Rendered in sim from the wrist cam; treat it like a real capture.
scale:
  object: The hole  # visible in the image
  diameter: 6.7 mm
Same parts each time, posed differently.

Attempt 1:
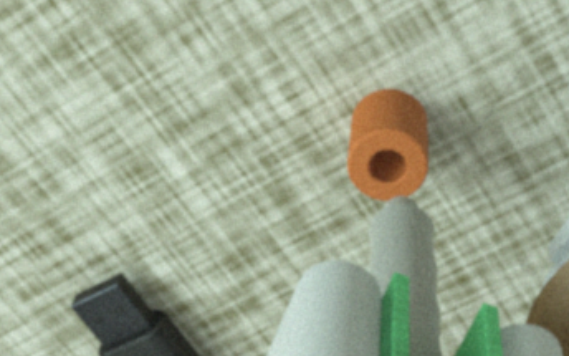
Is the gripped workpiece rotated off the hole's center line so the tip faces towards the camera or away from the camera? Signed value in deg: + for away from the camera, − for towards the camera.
0

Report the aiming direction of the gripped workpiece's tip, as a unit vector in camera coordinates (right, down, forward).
[0.01, -0.56, 0.83]

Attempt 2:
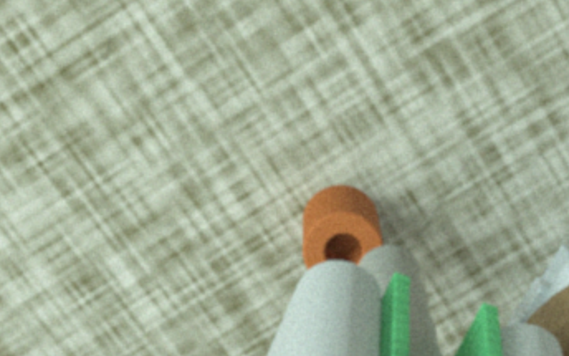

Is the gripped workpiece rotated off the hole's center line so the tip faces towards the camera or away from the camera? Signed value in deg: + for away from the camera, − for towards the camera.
0

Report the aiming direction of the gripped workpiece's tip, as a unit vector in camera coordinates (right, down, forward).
[-0.06, -0.36, 0.93]
